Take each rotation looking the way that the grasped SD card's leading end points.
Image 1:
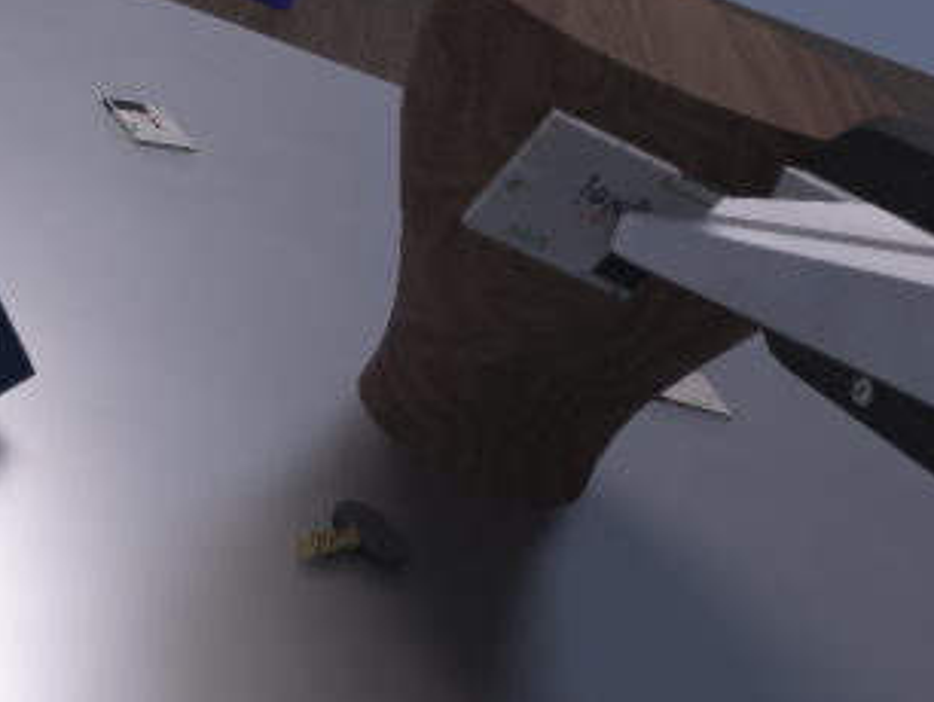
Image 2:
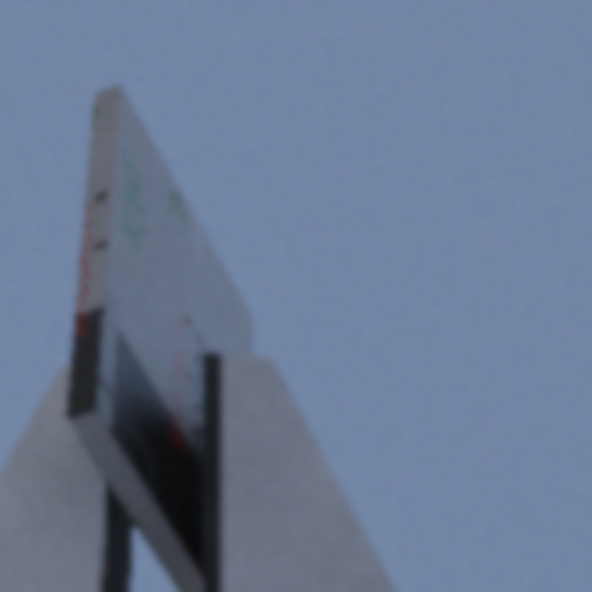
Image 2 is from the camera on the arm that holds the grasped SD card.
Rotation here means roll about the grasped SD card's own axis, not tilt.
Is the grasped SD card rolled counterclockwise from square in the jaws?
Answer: yes
